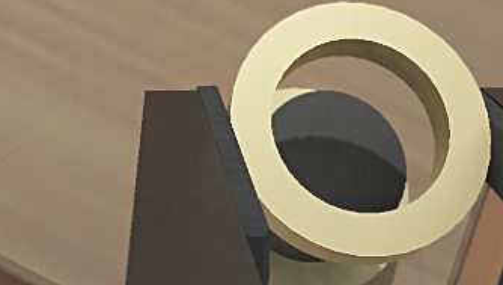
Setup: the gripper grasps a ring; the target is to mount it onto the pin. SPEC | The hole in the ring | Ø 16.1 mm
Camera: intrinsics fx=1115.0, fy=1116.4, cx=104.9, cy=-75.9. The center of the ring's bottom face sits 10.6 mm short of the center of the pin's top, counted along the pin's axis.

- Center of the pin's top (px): [331, 163]
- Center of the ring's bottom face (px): [348, 137]
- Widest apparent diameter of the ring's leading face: 258 px
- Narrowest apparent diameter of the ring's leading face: 233 px
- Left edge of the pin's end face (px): [256, 162]
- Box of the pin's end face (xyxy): [256, 90, 406, 241]
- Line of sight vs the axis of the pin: 19°
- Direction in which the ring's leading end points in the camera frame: [-0.01, 0.44, 0.90]
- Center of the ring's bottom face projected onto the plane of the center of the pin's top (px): [323, 163]
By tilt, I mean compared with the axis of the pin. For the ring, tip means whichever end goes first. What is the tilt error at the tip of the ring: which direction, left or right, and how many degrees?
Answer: Right, 2°
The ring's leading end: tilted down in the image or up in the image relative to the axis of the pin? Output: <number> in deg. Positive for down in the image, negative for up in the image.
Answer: 1
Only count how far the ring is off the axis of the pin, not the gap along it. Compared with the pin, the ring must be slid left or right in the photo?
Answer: Right
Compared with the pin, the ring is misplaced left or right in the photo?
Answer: Left
